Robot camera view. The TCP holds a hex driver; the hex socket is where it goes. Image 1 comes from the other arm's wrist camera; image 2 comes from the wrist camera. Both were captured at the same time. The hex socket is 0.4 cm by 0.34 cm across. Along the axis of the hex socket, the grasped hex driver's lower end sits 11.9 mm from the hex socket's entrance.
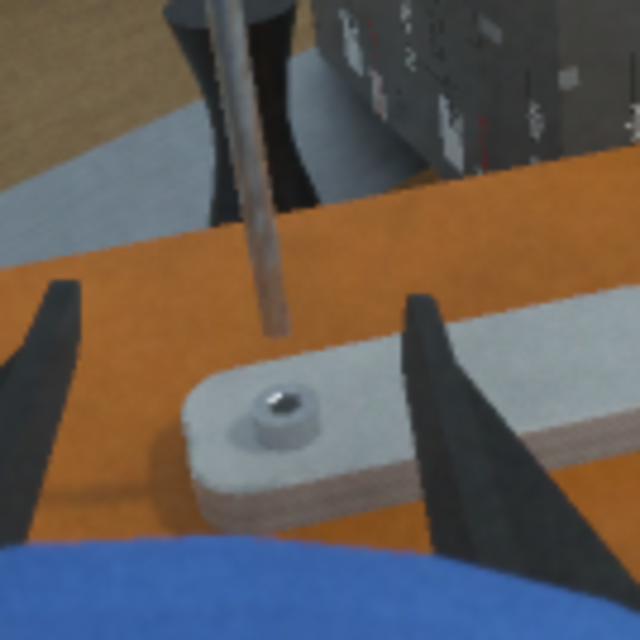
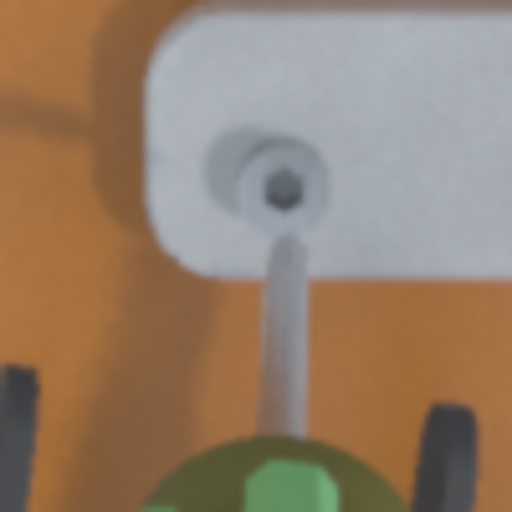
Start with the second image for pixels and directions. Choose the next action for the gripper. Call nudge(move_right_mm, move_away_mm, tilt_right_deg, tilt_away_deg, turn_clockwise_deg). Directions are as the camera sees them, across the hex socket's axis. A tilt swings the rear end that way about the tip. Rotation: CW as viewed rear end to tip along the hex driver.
nudge(-0.6, -1.9, 0, 0, -15)
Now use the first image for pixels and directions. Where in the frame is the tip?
(277, 331)
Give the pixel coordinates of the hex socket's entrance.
(284, 403)
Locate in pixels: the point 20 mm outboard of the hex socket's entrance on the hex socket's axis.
(261, 265)
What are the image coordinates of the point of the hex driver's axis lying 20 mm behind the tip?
(252, 182)
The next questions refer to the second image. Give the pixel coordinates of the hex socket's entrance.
(283, 192)
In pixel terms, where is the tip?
(288, 251)
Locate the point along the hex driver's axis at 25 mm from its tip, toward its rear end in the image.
(284, 345)
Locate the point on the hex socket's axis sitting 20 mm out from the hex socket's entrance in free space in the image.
(280, 256)
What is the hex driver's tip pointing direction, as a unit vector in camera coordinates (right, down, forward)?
[0.00, -0.20, 0.98]
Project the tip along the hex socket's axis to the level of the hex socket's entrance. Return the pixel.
(289, 213)
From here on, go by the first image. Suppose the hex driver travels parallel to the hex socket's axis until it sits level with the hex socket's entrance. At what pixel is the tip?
(291, 412)
